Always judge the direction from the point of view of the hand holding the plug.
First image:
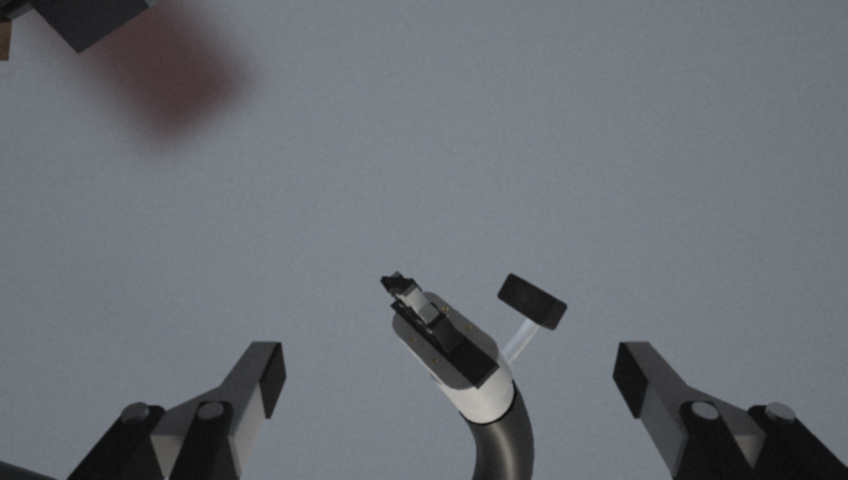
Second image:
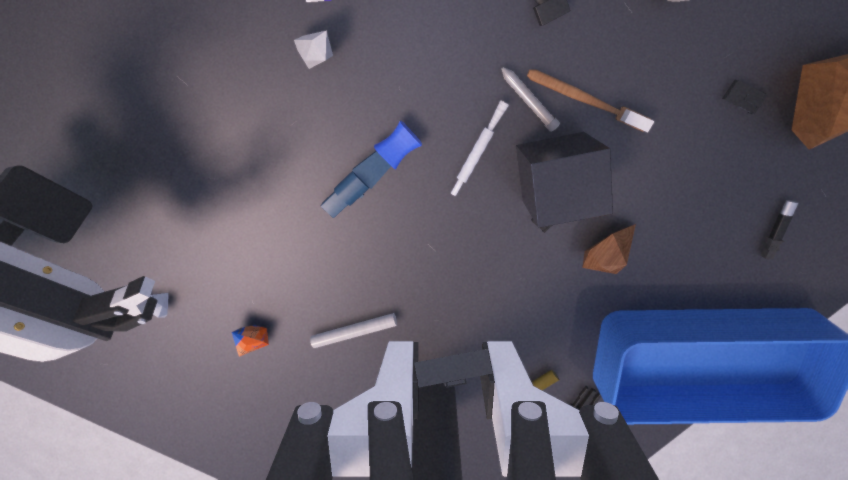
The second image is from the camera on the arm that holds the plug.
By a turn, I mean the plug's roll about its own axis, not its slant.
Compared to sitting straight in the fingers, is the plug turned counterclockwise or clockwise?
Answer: Counterclockwise
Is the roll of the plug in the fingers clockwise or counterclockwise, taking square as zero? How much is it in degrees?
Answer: 10 degrees counterclockwise
